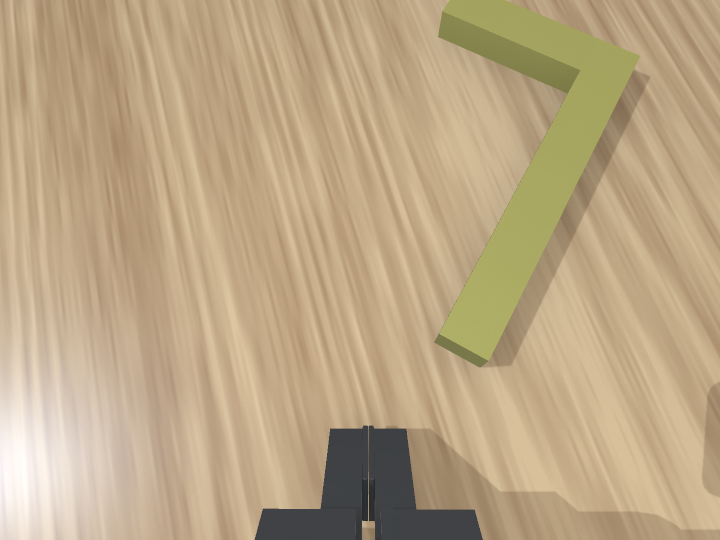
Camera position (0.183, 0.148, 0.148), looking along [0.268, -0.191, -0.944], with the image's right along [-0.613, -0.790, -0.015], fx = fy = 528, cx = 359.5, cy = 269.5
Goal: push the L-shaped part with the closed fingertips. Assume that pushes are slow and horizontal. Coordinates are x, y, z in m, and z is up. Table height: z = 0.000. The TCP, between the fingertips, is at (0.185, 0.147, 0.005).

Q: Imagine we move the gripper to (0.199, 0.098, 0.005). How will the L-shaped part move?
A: It slides along with almost no turn.
